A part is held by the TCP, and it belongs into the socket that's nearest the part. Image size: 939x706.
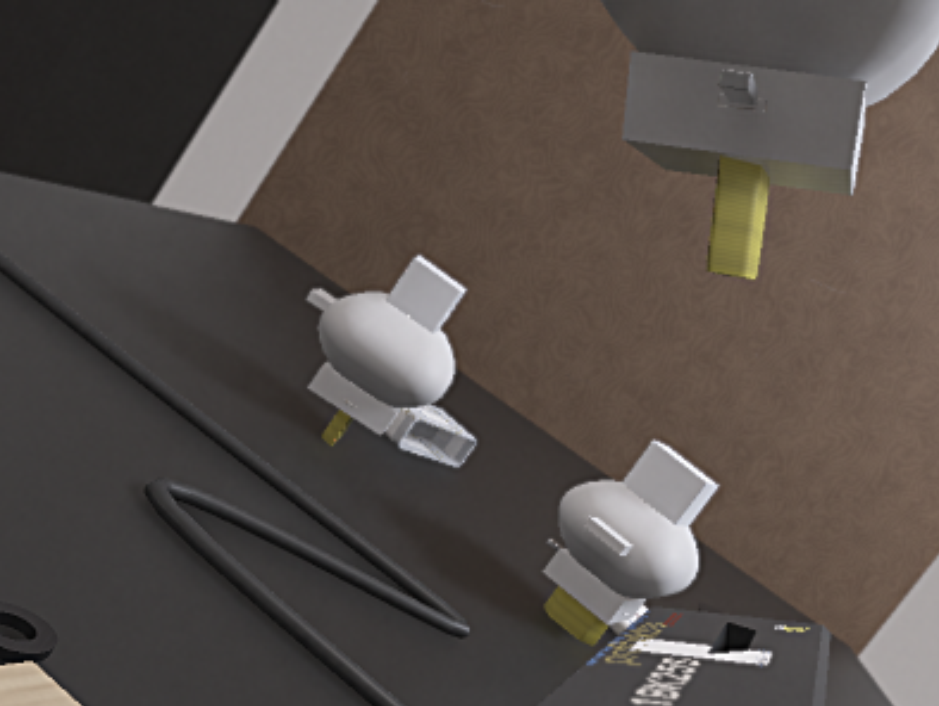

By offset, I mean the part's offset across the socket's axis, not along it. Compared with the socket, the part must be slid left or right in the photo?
Right
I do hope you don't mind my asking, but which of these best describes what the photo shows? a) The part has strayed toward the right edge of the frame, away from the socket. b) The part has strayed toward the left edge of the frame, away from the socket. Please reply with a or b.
b
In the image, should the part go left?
No
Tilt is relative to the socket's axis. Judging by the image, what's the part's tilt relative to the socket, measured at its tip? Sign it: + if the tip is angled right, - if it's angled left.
-2.9°
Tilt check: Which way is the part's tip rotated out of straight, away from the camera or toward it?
The tip is rotated 7.6° away from the camera.
